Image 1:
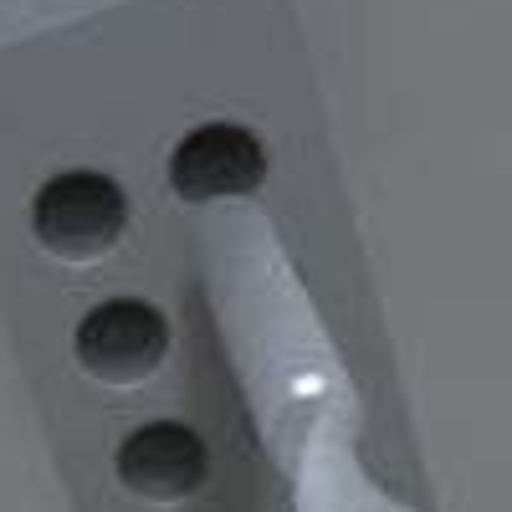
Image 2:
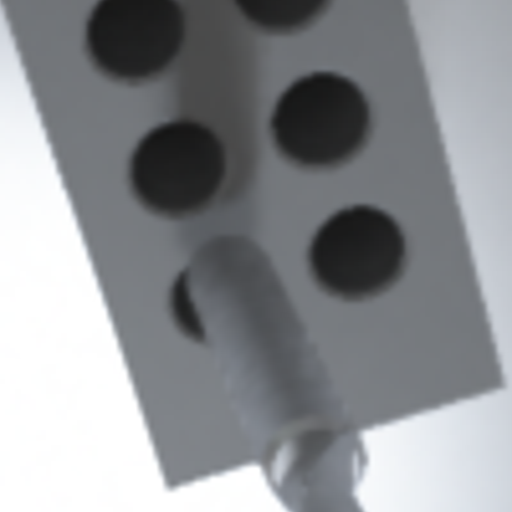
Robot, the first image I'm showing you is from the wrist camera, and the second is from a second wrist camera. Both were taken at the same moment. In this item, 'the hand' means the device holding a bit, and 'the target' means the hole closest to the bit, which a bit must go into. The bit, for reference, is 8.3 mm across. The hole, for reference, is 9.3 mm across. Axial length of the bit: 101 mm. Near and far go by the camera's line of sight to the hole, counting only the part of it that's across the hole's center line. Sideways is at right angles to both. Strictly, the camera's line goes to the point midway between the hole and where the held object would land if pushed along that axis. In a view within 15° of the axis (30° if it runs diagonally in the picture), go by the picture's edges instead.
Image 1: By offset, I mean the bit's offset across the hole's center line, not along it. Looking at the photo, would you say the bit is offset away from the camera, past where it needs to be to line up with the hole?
Yes
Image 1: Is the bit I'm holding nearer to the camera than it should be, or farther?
It's farther than it should be.
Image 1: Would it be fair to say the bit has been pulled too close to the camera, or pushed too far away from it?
pushed
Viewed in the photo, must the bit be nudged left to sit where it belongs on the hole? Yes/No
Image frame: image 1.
No
